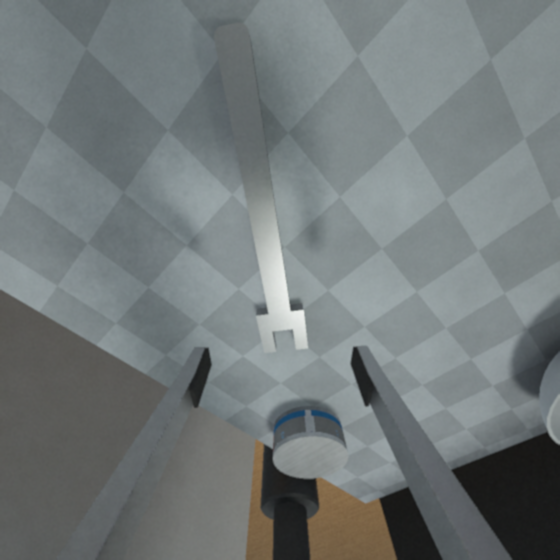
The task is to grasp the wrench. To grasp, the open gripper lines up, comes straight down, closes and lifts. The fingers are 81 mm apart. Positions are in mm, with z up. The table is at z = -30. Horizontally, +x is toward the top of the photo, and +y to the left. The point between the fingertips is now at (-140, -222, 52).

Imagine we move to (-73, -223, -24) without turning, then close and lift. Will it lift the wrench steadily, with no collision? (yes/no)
yes

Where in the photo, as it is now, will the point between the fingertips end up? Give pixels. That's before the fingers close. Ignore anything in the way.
(281, 210)
